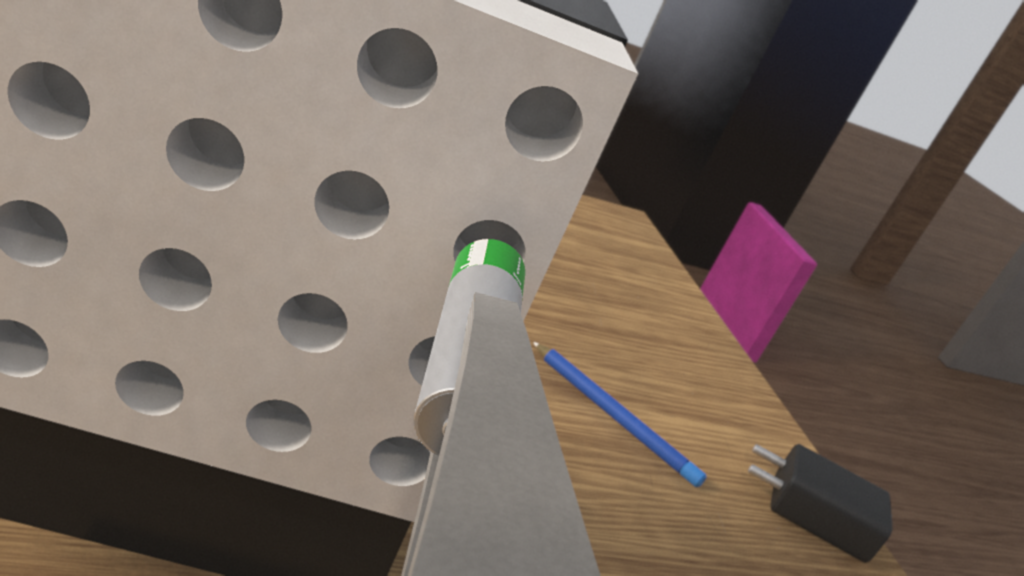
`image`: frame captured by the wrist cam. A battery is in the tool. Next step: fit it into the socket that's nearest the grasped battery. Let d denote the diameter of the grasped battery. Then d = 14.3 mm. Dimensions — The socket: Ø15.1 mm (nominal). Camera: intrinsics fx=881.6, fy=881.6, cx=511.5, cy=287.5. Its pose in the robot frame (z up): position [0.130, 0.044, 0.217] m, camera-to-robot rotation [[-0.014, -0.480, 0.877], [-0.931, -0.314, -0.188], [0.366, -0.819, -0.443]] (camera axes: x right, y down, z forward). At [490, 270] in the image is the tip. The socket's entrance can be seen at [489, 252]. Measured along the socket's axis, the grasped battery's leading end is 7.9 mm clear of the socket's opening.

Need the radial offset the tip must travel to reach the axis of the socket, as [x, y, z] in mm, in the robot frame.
[0.0, 0.1, -0.1]
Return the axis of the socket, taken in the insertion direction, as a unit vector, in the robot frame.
[1.00, 0.00, 0.00]
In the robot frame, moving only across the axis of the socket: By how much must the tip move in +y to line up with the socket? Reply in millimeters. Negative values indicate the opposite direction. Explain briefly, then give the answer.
Move right ≈ -0.2 mm, along [0.00, -0.94, 0.34]
Move away from the camera ≈ 0.1 mm, along [0.00, -0.34, -0.94]
y: -0.2 × -0.94 + 0.1 × -0.34 = 0.2 mm
Answer: +0.2
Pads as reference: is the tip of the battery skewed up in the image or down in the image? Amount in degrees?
5 deg up
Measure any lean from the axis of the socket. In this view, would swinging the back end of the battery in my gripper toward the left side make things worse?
Yes
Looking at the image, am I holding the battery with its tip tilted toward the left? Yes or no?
No
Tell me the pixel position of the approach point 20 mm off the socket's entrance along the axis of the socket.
[488, 300]
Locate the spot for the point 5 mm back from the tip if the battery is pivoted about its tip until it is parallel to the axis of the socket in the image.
[489, 281]
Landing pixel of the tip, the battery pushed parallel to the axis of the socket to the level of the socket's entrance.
[490, 252]
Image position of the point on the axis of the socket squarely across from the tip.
[489, 270]
